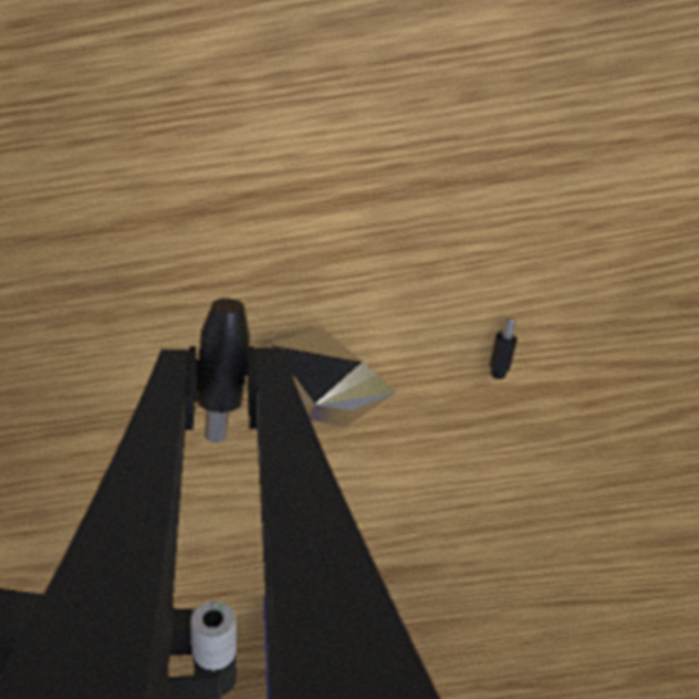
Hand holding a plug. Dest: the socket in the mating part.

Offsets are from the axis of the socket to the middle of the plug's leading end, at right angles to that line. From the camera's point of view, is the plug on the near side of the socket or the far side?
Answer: The near side.
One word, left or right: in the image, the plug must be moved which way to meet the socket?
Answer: left
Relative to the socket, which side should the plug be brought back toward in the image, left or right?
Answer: Left
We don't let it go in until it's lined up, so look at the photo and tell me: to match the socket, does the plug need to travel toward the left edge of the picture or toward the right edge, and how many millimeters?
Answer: Toward the left edge, 2.2 mm
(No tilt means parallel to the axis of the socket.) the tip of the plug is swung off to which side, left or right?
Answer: left
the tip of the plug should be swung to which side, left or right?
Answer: right
